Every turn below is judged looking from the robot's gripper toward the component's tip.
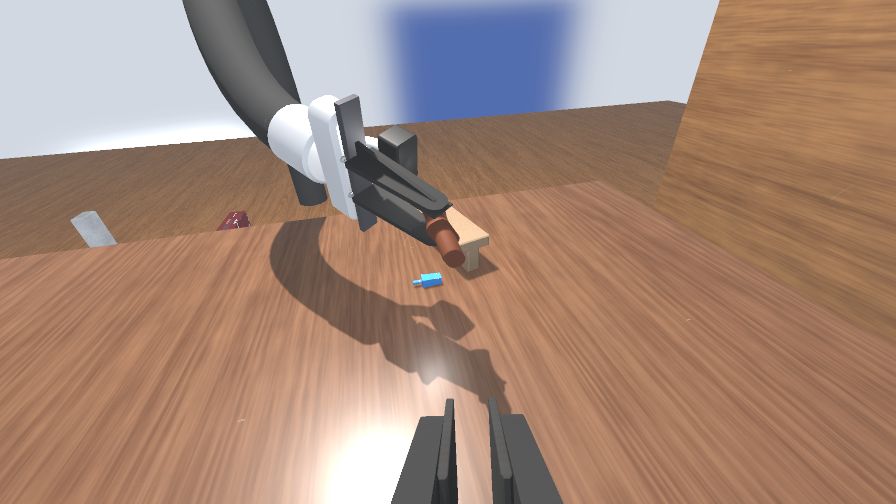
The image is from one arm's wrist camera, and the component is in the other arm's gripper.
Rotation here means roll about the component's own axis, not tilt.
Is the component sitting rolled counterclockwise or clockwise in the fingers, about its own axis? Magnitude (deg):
Clockwise, 29°
